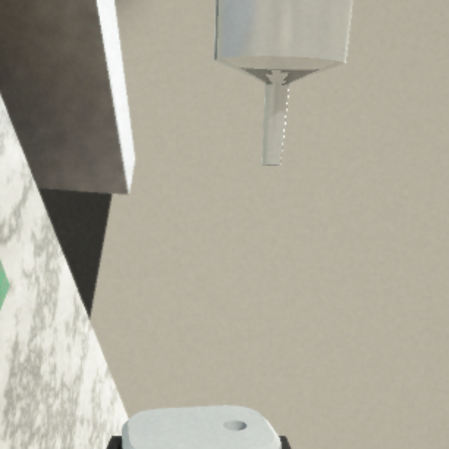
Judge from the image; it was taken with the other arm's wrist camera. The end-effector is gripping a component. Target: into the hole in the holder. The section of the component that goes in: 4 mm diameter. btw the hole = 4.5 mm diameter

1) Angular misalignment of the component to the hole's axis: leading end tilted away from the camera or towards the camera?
Away

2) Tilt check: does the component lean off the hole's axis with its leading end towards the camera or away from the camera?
Away

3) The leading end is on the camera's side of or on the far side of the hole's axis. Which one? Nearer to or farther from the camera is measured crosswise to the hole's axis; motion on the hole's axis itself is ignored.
Far side
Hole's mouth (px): (235, 425)
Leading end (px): (271, 164)
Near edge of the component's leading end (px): (271, 165)
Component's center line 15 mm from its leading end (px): (278, 69)
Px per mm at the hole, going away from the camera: 2.3
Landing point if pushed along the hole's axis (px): (259, 414)
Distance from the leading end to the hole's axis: 7 mm
